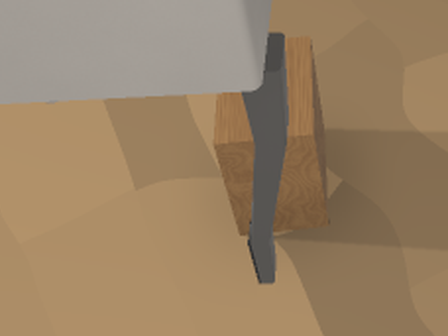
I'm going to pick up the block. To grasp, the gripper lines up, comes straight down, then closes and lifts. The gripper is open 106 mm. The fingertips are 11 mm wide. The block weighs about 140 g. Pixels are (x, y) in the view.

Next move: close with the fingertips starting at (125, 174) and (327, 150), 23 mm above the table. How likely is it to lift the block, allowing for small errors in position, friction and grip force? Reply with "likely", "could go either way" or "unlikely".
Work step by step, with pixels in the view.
Way in: clear.
The fingers overlap it by 51 mm from their tips.
Width at the pads: 46 mm
Once gripped, the pads press on it head-on.
Weight: about 140 g
Center of mass: (275, 135), 2 mm horizontally from the middle of where it's gripped
The pads can hold that.
Answer: likely
